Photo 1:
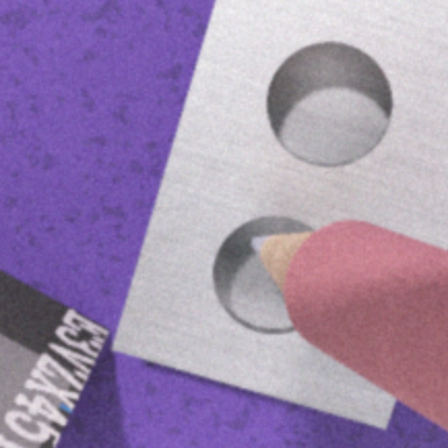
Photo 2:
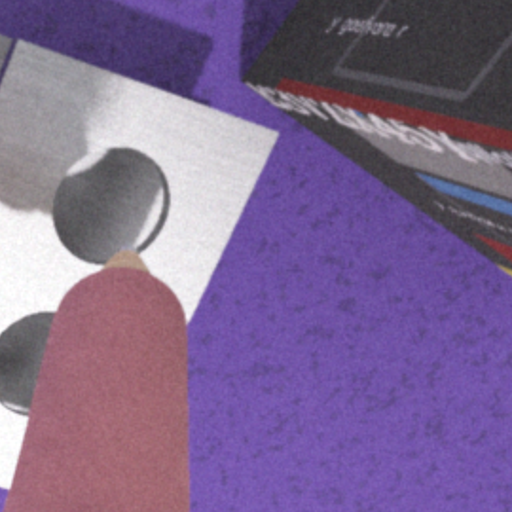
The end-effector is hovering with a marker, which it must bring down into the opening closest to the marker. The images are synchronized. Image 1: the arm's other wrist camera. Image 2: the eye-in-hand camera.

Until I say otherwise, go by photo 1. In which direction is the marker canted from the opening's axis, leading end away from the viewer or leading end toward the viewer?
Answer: Away

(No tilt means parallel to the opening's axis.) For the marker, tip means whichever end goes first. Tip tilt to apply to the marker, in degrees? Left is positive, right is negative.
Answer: -20°

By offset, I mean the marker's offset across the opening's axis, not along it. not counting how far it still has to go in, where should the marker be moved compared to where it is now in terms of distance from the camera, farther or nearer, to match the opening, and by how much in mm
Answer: farther, 5.1 mm

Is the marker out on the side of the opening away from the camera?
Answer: No

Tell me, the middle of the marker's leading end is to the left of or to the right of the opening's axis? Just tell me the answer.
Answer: Left

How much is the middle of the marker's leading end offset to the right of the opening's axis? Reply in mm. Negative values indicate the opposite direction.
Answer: -2.9
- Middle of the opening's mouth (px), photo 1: [274, 275]
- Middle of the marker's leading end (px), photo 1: [256, 243]
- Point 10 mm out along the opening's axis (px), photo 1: [272, 297]
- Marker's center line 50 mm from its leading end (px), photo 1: [421, 322]
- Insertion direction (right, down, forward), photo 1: [-0.04, -0.21, 0.98]
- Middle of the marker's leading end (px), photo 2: [128, 248]
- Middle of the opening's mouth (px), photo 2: [111, 207]
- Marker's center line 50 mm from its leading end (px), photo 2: [110, 392]
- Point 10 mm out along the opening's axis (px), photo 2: [136, 223]
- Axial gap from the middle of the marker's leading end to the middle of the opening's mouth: 2.6 mm
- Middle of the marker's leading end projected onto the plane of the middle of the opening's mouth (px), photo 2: [122, 244]
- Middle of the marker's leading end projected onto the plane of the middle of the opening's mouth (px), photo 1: [257, 238]

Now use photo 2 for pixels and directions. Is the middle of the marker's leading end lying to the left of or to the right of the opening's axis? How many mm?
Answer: Right, 2.2 mm

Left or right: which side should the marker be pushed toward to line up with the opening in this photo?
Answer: left
